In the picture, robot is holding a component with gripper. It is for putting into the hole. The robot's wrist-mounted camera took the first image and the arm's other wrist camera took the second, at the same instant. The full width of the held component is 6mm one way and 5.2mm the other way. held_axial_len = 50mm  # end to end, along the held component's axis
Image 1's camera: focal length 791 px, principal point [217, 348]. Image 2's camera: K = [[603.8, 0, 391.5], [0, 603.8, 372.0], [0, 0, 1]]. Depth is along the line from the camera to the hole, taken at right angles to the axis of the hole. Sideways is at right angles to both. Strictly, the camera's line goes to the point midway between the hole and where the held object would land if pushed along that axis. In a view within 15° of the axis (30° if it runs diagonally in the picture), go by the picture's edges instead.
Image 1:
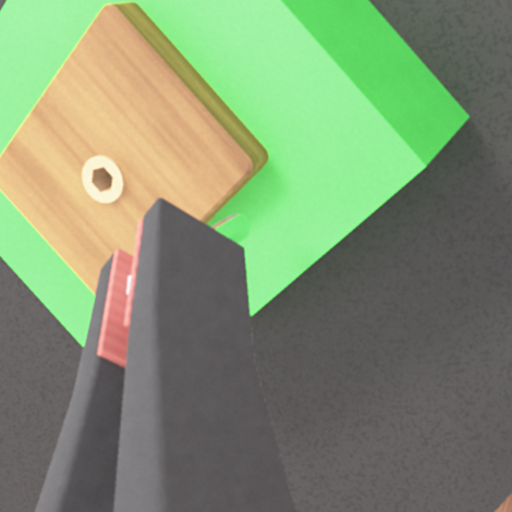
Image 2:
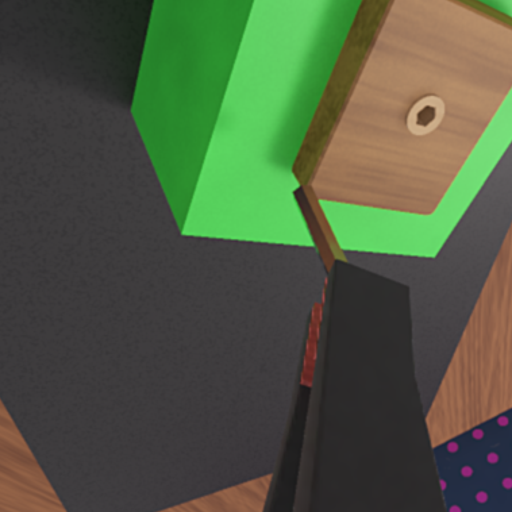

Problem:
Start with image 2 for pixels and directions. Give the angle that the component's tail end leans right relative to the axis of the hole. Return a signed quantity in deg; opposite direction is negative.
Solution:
-5
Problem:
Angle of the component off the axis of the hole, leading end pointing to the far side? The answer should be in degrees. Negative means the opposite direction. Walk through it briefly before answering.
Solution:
If it were straight, the component would be seen about 44° from end-on
It's seen about 48° from end-on
Its tail end leans 48 - 44 = 4° to the far side, so its leading end points to the near side
Final answer: -4
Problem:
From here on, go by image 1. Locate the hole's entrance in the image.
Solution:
[102, 179]
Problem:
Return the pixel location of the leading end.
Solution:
[239, 225]
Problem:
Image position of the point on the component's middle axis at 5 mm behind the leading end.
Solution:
[231, 230]
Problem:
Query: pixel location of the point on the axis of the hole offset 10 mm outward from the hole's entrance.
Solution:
[79, 190]
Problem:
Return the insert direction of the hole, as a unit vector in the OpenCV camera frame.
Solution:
[0.41, -0.41, 0.81]
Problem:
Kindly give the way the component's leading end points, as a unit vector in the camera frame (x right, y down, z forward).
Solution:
[0.35, -0.35, 0.87]
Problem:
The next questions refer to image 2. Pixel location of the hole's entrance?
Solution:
[426, 116]
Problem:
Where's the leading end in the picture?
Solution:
[302, 192]
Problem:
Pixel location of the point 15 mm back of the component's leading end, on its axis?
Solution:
[322, 236]
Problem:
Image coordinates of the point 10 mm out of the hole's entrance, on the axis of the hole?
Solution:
[443, 138]
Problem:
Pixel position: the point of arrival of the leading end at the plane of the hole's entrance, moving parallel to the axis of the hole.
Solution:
[291, 173]
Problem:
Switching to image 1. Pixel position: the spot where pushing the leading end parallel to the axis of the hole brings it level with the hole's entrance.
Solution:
[252, 215]
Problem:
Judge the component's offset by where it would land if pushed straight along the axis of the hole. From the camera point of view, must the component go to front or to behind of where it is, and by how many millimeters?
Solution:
To behind, 31.3 mm
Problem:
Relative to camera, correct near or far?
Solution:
Far
